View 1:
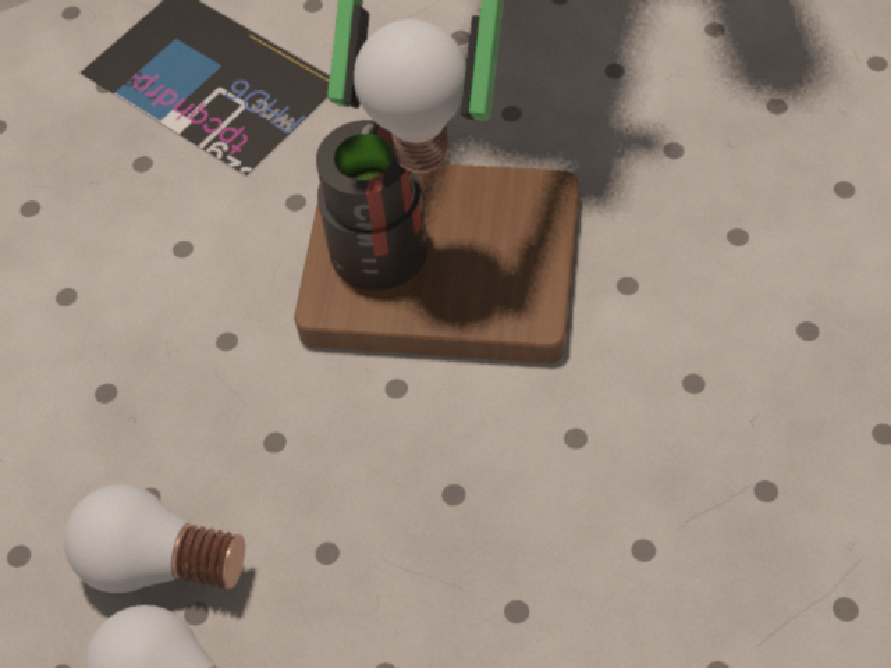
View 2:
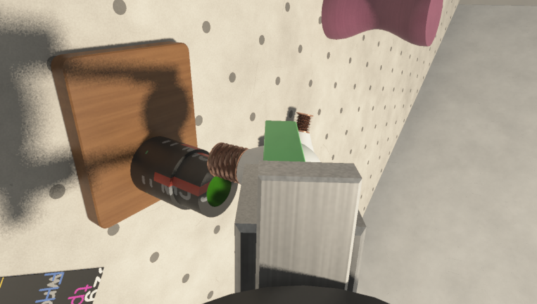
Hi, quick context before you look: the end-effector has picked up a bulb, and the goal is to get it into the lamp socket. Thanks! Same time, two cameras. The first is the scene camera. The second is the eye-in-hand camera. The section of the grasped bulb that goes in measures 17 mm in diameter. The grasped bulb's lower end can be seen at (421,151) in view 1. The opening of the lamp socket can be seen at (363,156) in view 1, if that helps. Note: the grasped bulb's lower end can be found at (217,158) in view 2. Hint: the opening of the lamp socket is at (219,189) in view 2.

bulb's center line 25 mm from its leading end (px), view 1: (414,102)
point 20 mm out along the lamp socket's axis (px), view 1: (355,113)
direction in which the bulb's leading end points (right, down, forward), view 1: [0.07, 0.46, 0.88]
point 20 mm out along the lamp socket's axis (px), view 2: (250,201)
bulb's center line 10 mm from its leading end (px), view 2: (235,163)
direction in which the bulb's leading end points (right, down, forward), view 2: [-0.86, -0.21, 0.46]
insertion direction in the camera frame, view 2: [-0.82, -0.23, 0.52]
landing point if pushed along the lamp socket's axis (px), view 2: (215,157)
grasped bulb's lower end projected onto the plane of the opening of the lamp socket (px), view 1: (422,155)
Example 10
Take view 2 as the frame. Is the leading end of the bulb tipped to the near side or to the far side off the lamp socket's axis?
near side
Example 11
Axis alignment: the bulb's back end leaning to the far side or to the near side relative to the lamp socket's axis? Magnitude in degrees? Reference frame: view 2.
4 degrees to the far side
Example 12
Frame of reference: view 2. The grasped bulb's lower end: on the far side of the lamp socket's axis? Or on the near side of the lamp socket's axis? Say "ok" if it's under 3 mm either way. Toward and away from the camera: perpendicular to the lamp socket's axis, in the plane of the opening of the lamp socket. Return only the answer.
near side
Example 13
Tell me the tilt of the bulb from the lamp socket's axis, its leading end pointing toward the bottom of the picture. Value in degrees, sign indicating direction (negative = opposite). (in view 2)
3
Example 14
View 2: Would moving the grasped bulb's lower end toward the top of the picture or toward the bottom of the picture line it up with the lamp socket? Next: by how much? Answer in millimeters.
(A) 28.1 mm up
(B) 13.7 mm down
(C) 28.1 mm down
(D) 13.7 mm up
B
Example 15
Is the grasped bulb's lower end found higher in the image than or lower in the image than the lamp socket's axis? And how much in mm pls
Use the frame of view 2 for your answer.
13.7 mm higher
